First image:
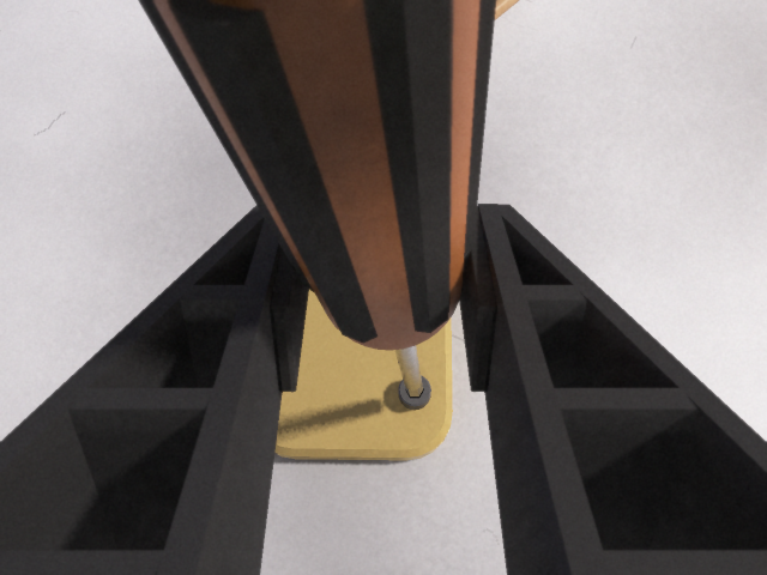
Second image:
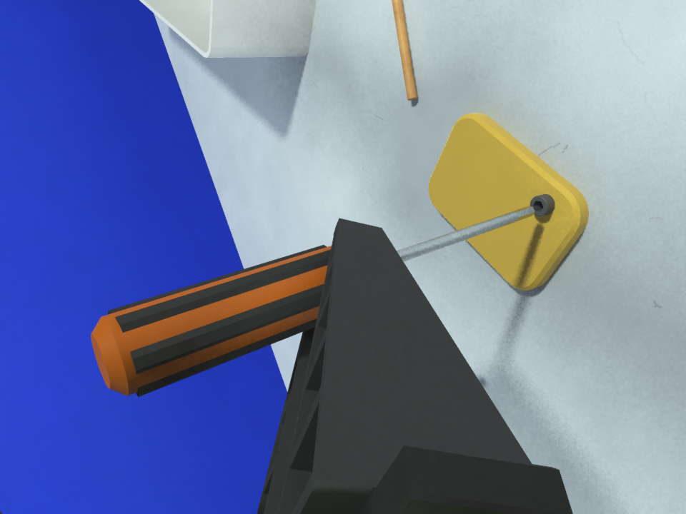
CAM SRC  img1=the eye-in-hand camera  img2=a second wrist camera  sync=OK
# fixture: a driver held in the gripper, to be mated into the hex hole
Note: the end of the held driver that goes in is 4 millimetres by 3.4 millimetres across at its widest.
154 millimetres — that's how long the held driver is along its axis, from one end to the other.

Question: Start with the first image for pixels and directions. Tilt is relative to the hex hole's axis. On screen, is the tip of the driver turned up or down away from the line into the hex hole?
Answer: up

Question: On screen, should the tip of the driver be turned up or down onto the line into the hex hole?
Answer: down

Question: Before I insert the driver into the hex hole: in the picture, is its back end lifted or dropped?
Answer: Dropped

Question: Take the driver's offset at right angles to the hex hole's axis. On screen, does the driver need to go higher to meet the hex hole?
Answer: Yes

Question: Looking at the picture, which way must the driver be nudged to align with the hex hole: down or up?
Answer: Up

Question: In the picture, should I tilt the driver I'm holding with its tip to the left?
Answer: Yes

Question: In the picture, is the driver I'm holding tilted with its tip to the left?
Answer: No

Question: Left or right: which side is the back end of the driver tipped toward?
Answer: Left
